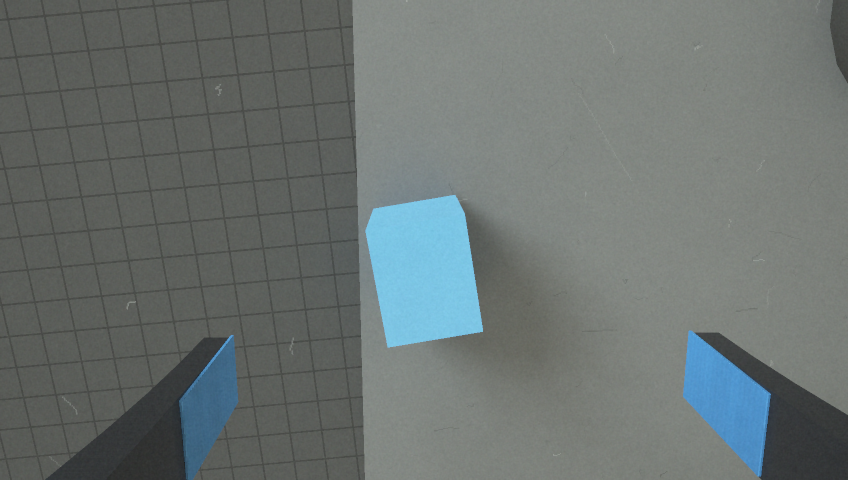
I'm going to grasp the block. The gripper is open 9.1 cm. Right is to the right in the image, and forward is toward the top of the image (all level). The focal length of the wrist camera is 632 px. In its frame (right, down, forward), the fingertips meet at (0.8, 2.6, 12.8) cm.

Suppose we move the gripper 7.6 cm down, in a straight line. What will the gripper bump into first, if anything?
The table
